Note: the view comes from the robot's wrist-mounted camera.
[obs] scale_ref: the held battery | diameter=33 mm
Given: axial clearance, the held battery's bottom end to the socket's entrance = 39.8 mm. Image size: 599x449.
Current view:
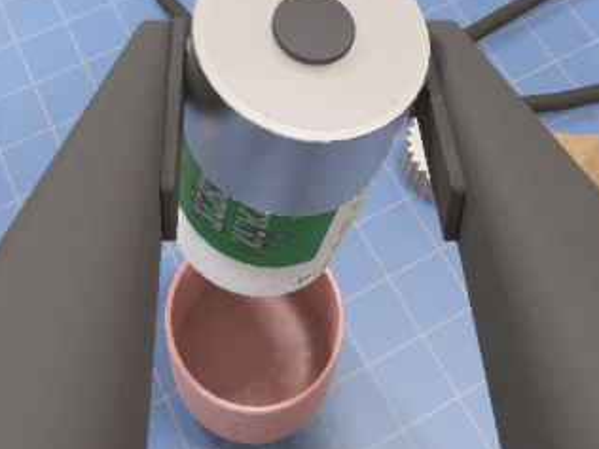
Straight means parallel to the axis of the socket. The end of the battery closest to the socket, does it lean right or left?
It leans left.

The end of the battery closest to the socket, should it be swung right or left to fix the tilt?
It should be swung right.

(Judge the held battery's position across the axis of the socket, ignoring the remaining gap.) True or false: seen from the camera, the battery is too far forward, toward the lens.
False
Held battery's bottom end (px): (257, 205)
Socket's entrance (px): (254, 314)
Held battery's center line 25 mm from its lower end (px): (276, 145)
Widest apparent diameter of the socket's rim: 176 px
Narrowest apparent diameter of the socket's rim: 168 px
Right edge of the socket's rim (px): (339, 319)
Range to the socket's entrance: 22.7 cm
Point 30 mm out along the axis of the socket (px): (257, 265)
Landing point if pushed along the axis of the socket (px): (254, 277)
